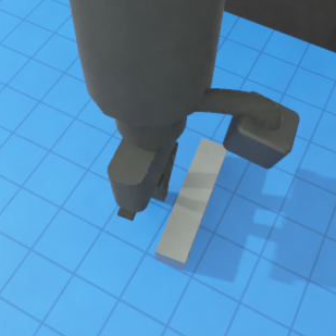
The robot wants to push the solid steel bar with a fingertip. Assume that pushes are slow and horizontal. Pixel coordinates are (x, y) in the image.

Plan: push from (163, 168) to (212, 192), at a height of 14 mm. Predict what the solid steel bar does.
It slides, and turns clockwise by about 35° (seen from above).
